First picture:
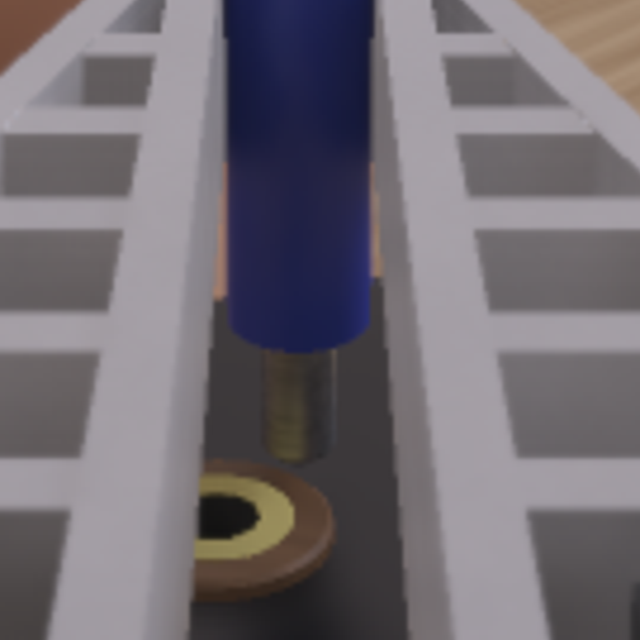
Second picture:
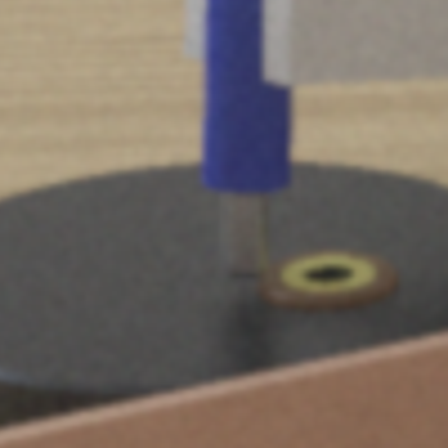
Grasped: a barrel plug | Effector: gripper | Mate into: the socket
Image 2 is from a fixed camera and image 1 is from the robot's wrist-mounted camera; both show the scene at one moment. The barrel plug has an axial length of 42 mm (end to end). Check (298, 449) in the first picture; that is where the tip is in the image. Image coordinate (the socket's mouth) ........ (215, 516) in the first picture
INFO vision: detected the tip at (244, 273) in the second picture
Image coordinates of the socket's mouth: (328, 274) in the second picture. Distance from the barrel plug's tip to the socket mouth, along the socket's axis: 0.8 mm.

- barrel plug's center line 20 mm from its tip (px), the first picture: (298, 199)
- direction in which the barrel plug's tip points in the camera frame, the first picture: [0.00, 0.96, 0.27]
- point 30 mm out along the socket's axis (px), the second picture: (318, 25)
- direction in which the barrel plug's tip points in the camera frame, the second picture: [-0.04, 0.98, 0.18]
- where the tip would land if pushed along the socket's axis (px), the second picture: (244, 279)
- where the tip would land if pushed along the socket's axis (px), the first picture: (298, 459)
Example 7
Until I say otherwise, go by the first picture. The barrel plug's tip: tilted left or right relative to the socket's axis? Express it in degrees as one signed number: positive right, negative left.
0
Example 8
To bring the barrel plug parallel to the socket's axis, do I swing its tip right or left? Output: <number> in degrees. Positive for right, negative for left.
0
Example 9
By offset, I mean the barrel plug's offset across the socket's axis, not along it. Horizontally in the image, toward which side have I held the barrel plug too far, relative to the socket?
The right.
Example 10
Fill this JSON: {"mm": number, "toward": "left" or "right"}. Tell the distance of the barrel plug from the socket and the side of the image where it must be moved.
{"mm": 6.0, "toward": "left"}
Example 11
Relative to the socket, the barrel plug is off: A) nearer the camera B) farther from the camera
B
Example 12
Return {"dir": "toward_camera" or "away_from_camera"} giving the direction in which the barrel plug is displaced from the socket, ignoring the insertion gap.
{"dir": "away_from_camera"}
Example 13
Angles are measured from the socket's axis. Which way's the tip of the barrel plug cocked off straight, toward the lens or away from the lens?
Away
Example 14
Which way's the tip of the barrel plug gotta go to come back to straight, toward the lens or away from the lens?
Toward
